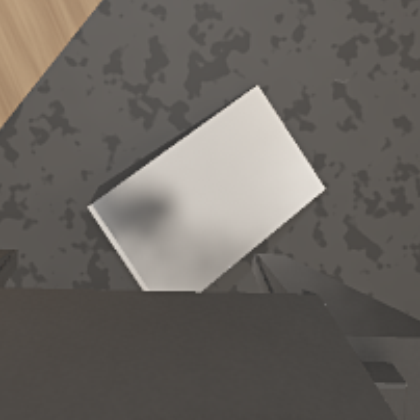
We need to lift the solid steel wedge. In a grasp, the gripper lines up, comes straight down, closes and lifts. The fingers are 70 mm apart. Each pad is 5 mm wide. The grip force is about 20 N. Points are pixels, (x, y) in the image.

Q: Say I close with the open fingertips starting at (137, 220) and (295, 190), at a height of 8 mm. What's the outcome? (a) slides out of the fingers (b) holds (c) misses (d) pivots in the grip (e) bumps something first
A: e
